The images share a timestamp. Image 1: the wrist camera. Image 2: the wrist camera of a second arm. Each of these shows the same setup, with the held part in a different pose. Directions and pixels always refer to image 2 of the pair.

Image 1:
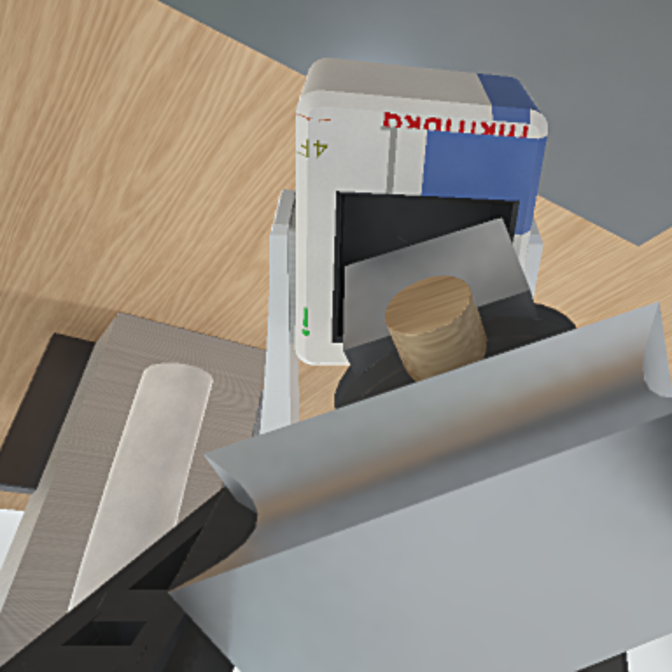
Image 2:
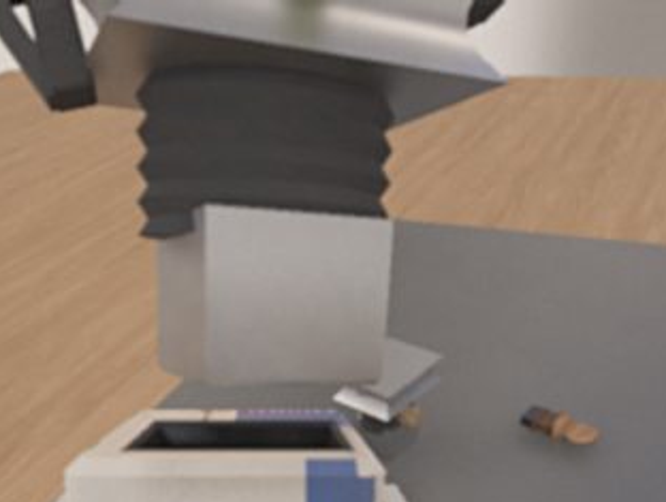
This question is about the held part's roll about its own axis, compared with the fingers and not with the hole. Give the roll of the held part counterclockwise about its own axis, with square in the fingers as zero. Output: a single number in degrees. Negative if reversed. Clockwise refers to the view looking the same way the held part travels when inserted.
11.5
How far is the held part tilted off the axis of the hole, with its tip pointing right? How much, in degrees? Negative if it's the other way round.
-1.6
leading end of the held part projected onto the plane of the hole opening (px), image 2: [263, 433]

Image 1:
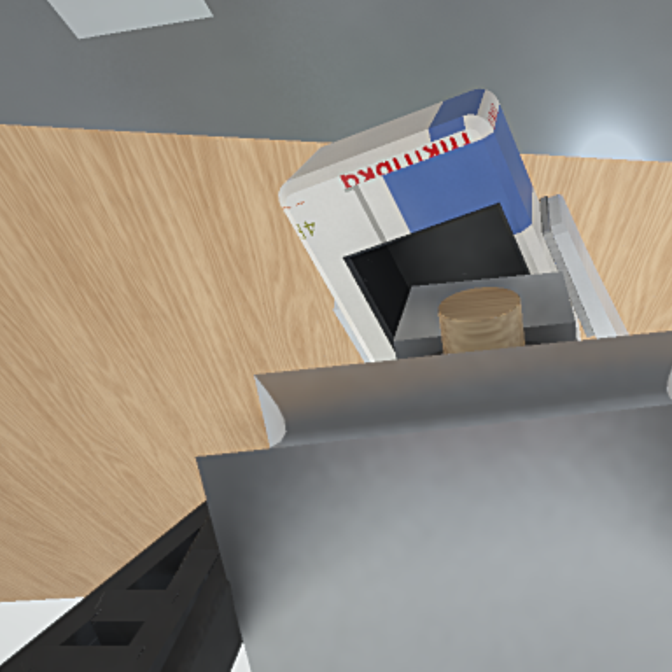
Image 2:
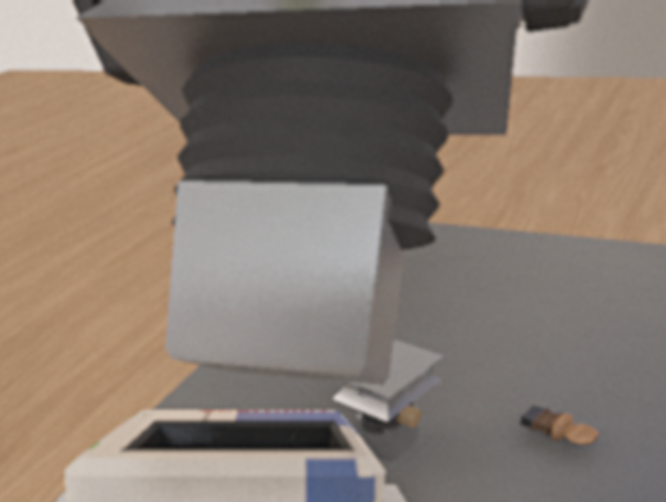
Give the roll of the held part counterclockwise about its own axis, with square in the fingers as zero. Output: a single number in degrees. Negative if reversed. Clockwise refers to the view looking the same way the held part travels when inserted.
4.5
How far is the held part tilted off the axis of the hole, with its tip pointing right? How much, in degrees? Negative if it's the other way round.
-5.7
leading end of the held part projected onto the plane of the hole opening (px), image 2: [285, 440]

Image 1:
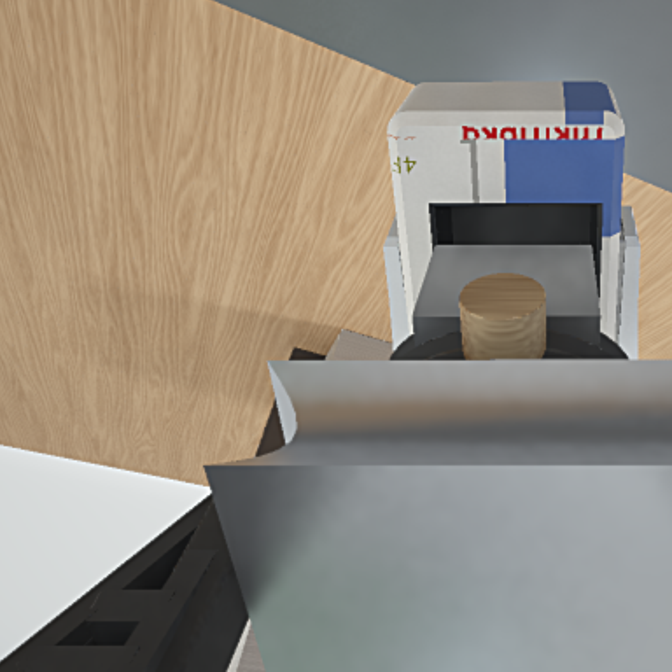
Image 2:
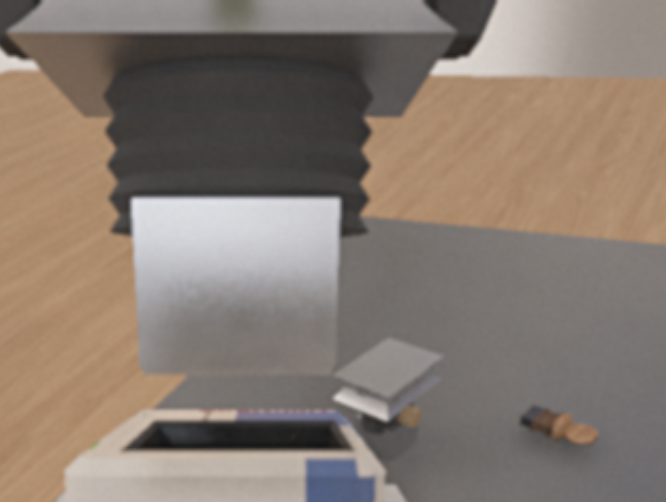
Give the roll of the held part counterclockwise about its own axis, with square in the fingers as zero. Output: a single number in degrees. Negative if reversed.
0.0
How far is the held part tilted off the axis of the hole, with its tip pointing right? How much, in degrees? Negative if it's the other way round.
0.0
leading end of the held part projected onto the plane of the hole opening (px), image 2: [241, 433]

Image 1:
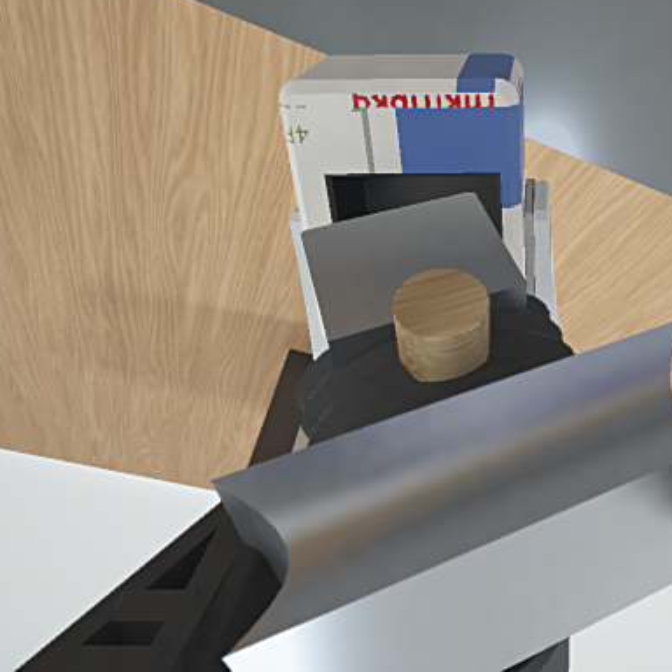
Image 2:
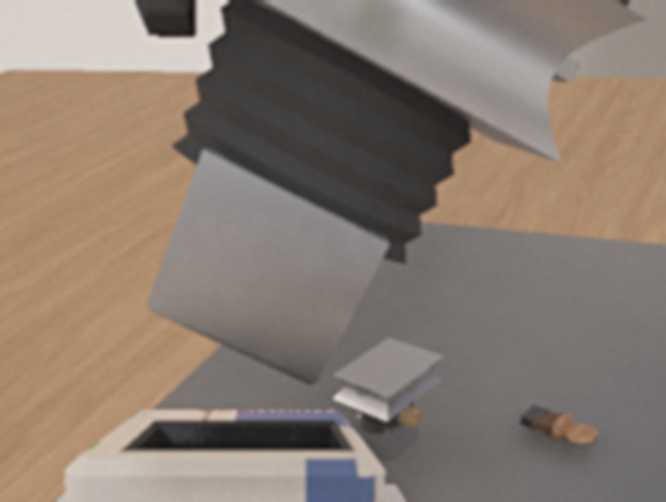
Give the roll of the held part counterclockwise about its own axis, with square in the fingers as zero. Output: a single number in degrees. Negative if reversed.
-3.6
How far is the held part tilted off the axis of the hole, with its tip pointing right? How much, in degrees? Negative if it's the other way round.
-23.8
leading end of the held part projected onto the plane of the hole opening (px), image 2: [240, 428]

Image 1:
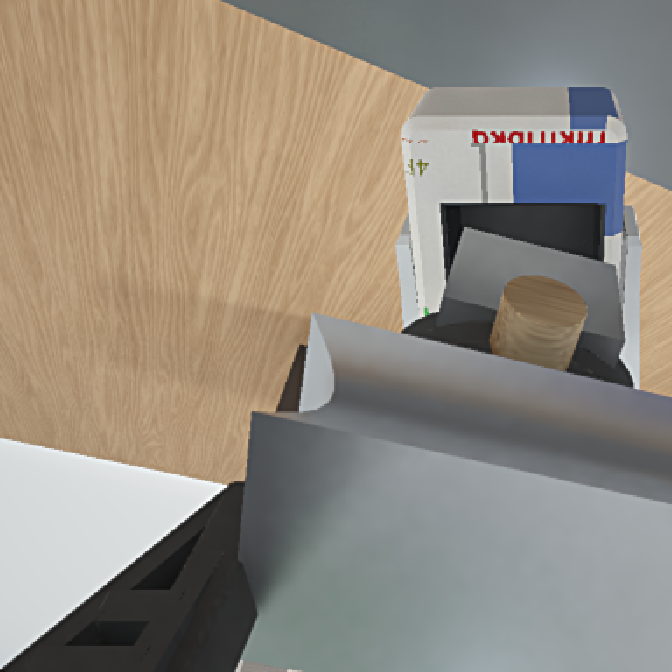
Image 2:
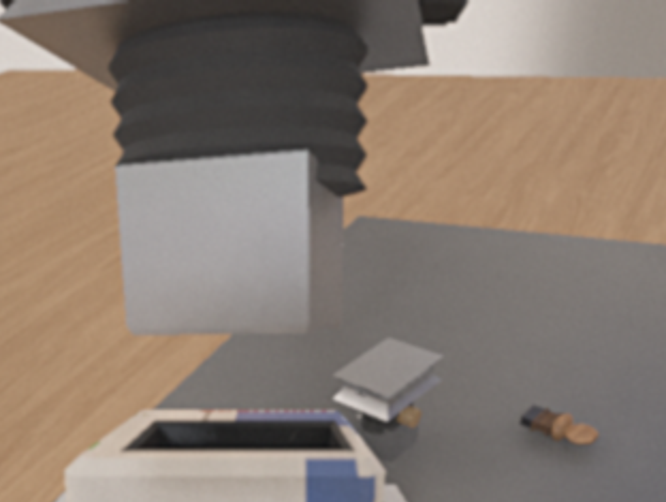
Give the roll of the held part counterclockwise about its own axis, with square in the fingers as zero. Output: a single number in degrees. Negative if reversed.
-15.3
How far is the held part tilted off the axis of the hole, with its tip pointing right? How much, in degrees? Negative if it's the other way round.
1.3
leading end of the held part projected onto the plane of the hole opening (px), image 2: [244, 430]

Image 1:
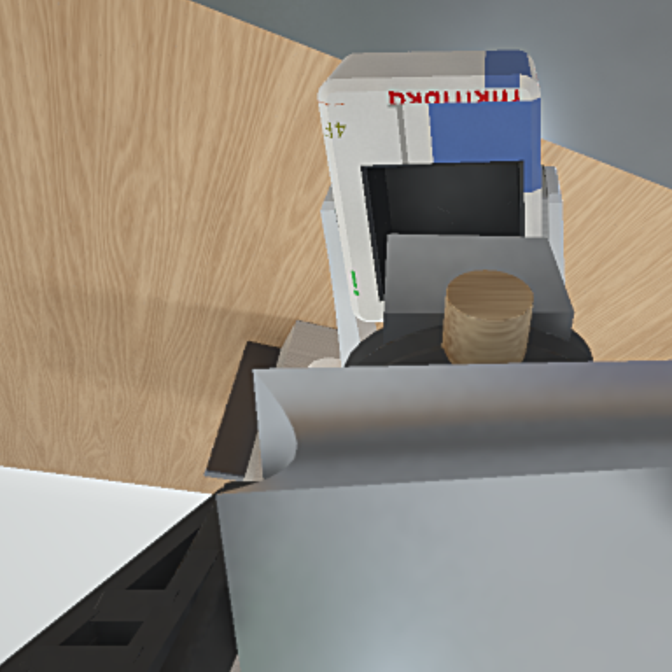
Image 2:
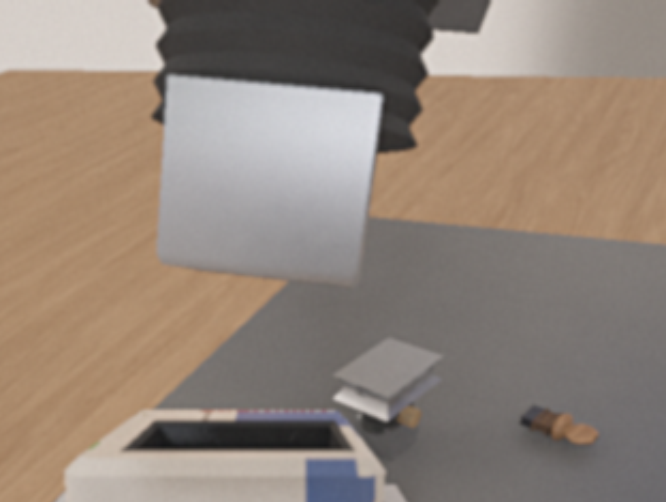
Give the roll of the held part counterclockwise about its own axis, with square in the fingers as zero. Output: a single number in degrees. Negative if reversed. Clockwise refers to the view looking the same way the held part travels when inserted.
-7.9
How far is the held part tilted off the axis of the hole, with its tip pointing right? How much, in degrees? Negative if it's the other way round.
-6.4
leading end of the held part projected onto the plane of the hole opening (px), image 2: [267, 433]
